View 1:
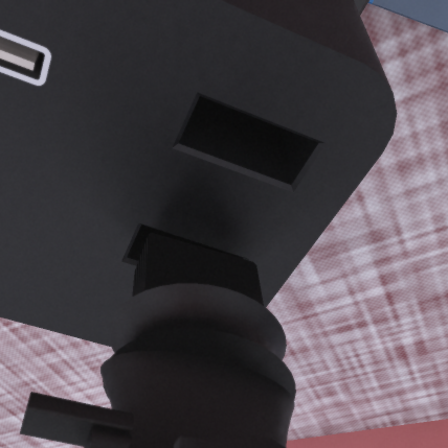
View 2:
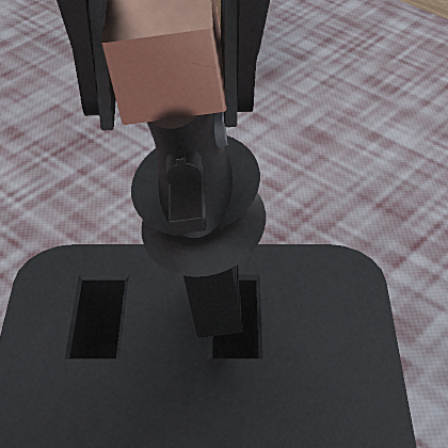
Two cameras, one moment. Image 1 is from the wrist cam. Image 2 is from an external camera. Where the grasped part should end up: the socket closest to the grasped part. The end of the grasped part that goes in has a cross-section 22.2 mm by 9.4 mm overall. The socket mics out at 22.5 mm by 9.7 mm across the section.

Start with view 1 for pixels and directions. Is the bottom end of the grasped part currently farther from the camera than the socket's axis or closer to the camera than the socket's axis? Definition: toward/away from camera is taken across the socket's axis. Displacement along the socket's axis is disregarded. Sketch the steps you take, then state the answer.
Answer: View 1: tip at [195, 265], socket at [184, 260]
View 2: tip at [218, 297], socket at [235, 314]
Let g be the gap along the axis, d the offset away from view 1's camera, and s the offset to the right in view 1
s ≈ 2.1 mm
In view 1 it looks 0.9 mm out along the axis: 0.68 g + 0.73 d - 0.01 s = 0.9
In view 2 it looks -3.6 mm across the axis (right is positive): 0.93 d - 0.37 s = -3.6
Solving: g = 4.6 mm, d = -3.0 mm
Final answer: closer
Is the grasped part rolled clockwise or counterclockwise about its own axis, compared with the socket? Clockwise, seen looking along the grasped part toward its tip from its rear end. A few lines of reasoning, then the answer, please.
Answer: Across its tip, its midline runs from [144, 250] to [244, 278]
Matched to the socket, that would run from [145, 248] to [243, 280]
So it's rolled about 3° counterclockwise
Final answer: counterclockwise
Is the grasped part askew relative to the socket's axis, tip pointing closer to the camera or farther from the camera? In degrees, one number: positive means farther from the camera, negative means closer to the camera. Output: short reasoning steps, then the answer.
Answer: If it were straight, the grasped part would be seen about 43° from end-on
It's seen about 36° from end-on
Its rear end leans 43 - 36 = 7° closer to the camera, so its tip points farther from the camera
Final answer: 7
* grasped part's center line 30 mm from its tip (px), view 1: [199, 375]
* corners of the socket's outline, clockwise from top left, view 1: [141, 227], [243, 260], [224, 290], [126, 260]
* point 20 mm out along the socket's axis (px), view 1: [181, 333]
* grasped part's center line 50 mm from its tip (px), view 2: [181, 109]
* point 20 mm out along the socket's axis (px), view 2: [235, 247]
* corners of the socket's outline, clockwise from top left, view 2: [213, 277], [256, 277], [258, 355], [212, 355]
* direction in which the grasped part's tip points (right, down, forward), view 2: [0.13, 0.77, 0.62]
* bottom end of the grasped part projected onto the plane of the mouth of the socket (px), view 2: [218, 311]
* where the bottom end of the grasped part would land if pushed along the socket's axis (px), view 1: [195, 249]
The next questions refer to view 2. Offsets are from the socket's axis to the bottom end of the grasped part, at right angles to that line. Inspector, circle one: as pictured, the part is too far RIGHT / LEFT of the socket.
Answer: Left
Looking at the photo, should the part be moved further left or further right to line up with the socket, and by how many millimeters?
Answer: Further right, 3.5 mm
